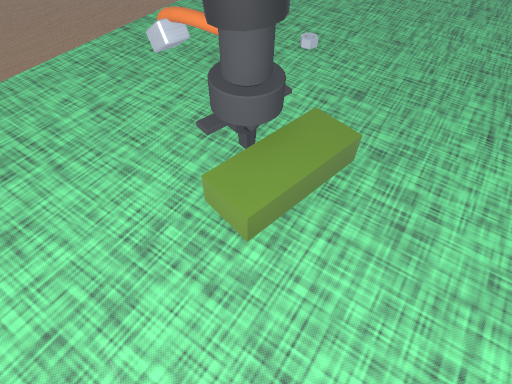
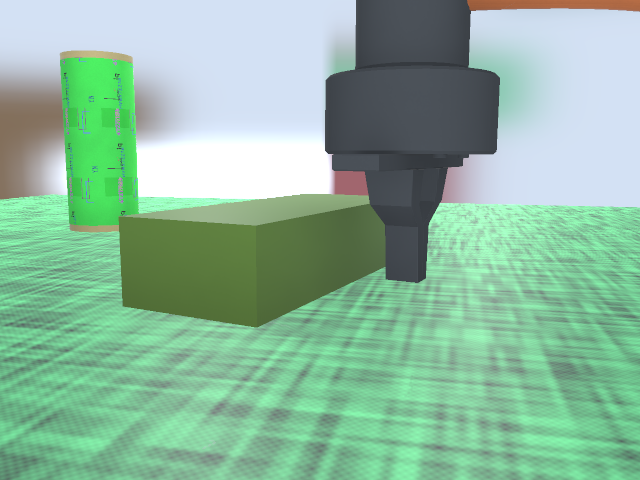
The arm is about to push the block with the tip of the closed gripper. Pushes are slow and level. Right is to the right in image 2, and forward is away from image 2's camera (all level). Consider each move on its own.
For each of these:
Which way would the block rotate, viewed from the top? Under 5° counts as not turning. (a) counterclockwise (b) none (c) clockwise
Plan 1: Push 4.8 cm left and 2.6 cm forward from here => b
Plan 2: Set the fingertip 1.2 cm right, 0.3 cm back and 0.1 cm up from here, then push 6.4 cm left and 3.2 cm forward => b
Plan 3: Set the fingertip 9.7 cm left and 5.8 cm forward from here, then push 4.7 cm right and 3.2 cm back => b
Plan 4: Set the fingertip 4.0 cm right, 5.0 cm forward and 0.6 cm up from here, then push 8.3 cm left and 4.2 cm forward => a
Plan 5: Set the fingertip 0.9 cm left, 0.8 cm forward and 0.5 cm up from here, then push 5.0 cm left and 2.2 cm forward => b
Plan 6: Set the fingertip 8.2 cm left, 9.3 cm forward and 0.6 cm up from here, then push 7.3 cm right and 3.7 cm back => c
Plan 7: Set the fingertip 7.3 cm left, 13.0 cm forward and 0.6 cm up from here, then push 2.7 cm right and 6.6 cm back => c
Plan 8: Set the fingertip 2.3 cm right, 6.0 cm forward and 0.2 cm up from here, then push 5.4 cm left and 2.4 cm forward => a
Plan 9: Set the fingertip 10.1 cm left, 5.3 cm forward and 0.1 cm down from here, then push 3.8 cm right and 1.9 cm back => b
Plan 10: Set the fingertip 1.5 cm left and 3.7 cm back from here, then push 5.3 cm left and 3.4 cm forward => c
